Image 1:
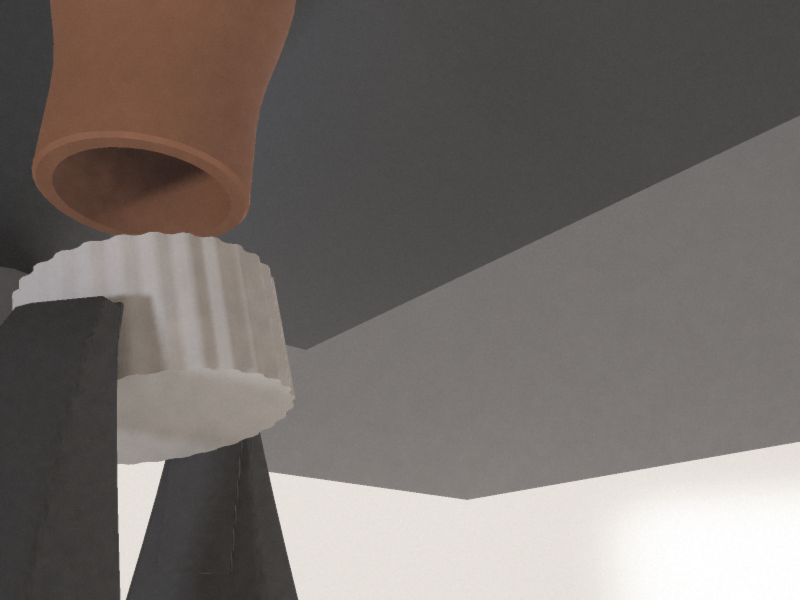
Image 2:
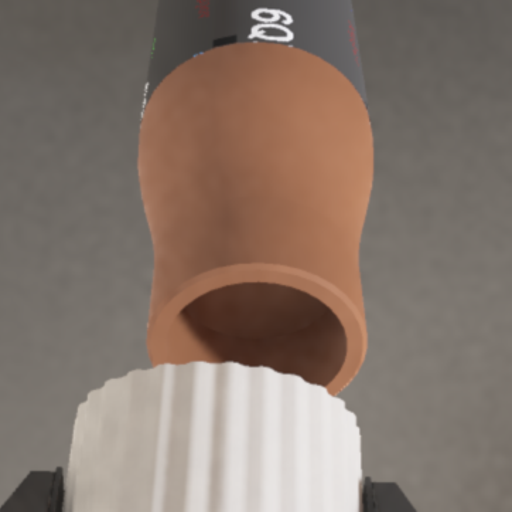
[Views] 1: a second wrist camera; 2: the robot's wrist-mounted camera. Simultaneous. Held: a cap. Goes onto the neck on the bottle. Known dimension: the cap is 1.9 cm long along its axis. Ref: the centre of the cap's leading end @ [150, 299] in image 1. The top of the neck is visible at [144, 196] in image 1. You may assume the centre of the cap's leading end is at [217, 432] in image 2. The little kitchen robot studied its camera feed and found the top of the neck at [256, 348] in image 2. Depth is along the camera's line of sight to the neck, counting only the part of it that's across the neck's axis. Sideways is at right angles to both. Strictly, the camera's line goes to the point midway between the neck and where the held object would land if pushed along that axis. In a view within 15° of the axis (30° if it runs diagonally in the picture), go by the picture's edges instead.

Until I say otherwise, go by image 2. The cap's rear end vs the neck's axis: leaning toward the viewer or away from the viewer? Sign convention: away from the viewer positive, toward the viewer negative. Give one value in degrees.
13
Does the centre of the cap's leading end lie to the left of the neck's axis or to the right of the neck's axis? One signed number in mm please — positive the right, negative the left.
-5
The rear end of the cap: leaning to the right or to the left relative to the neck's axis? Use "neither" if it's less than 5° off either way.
neither
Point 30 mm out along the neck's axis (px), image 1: [113, 397]
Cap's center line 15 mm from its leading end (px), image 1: [160, 396]
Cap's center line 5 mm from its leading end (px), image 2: [215, 470]
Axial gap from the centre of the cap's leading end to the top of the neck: 14 mm
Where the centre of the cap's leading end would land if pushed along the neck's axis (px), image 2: [219, 348]
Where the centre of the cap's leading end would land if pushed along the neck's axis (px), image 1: [162, 213]
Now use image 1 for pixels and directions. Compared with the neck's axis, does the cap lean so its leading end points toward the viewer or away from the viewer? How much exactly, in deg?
Away, 6°
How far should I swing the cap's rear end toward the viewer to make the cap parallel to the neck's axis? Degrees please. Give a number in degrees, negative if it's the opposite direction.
-6
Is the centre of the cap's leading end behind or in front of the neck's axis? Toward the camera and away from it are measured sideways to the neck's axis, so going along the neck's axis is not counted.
Behind
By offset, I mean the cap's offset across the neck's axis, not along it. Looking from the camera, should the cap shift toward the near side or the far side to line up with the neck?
Near side
